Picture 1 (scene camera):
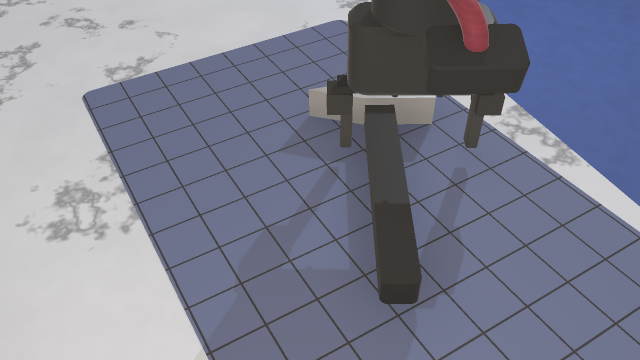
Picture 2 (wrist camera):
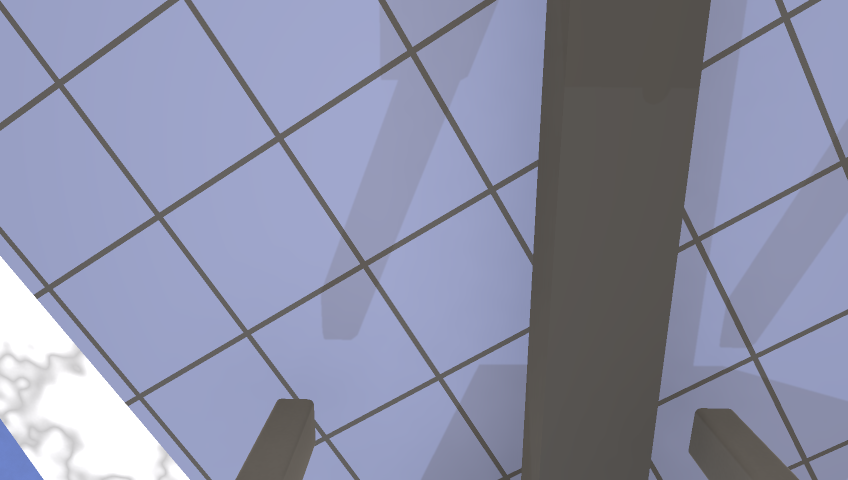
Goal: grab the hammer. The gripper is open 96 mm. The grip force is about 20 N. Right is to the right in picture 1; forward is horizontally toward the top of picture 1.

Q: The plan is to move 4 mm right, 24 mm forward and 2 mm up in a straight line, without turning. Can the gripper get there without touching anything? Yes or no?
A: Yes
